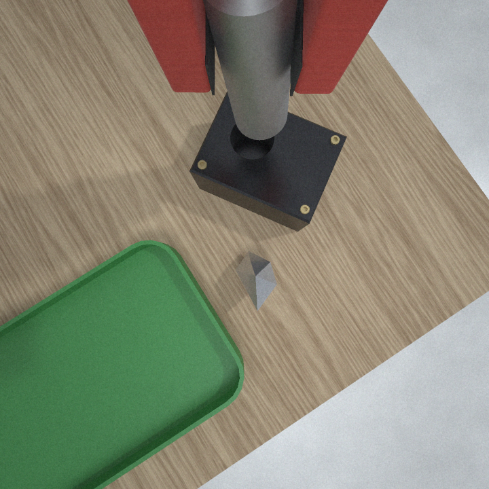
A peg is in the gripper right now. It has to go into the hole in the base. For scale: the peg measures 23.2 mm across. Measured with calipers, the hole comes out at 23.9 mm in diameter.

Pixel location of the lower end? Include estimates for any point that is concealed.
(261, 116)
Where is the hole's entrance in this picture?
(252, 137)
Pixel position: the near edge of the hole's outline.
(250, 159)
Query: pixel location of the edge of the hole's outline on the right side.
(274, 139)
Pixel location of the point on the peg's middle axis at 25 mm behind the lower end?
(257, 80)
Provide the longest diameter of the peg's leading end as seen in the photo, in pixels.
43
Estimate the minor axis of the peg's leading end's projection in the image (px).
40
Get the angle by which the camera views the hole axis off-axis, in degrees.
25
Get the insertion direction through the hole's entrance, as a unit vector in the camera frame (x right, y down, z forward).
[0.00, 0.08, 1.00]
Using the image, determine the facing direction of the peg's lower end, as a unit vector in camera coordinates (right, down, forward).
[0.10, 0.08, 0.99]
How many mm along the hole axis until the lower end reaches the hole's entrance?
27 mm
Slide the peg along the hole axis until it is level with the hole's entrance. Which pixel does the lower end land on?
(258, 143)
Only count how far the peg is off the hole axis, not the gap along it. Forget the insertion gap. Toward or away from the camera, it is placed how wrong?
Too much toward the camera
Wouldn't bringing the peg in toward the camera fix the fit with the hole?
No
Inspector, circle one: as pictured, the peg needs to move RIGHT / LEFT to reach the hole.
Left
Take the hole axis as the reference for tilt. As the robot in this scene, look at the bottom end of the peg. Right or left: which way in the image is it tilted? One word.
right
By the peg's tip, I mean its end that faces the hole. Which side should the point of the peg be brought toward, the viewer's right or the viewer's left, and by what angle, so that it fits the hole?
The viewer's left, 6°
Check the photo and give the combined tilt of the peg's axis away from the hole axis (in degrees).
6
